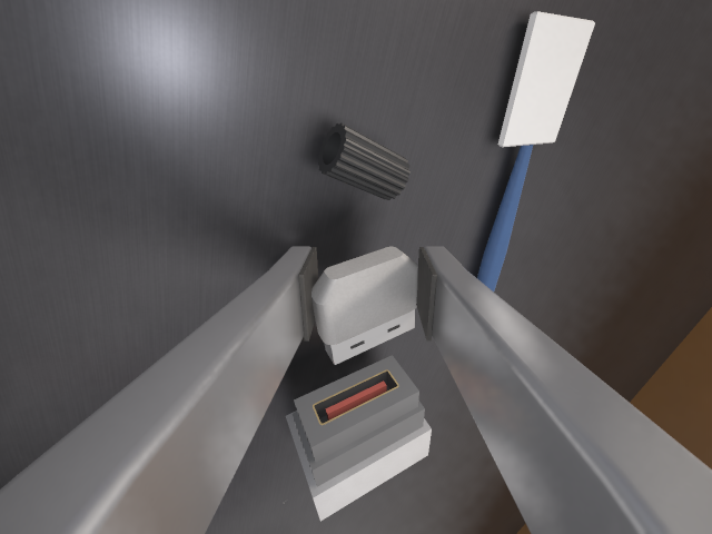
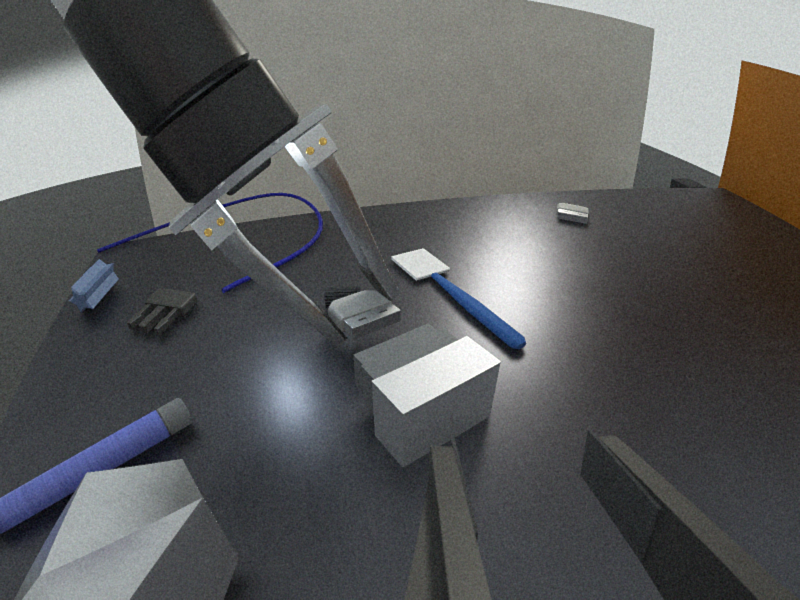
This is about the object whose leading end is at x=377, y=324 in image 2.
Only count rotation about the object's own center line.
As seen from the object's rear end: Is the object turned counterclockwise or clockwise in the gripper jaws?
Counterclockwise
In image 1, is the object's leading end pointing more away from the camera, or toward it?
Away
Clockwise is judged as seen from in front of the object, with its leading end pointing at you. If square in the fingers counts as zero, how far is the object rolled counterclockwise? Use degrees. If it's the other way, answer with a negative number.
-29
